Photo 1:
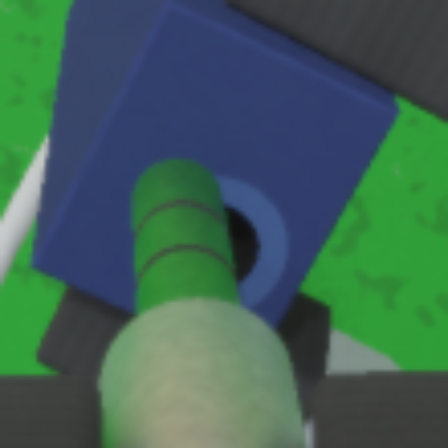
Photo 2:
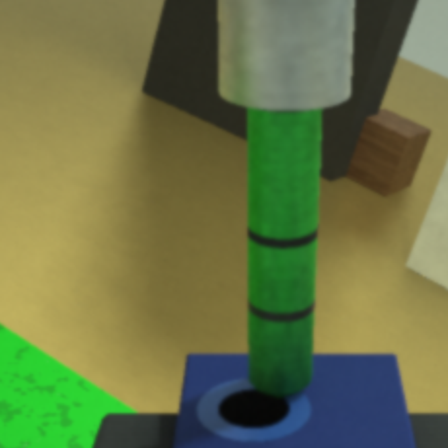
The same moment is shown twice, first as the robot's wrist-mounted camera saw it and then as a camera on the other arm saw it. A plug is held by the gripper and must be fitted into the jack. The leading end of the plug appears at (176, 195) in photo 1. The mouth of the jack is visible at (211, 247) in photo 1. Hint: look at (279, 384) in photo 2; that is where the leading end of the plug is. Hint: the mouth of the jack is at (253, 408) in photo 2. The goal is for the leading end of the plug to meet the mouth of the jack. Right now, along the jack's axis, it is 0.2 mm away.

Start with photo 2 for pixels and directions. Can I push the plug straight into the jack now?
Not yet. Move the plug 0.0025 m to the left and 0.0040 m toward the viewer. Then push it straight in.
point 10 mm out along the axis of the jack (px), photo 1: (214, 304)
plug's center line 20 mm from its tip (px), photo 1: (189, 313)
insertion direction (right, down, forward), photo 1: [0.00, -0.45, 0.89]
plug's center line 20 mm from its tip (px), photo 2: (283, 198)
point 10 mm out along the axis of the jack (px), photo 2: (252, 317)
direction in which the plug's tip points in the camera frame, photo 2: [-0.01, 0.79, 0.61]
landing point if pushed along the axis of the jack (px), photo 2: (279, 386)
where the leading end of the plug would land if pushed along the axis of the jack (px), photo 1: (176, 194)
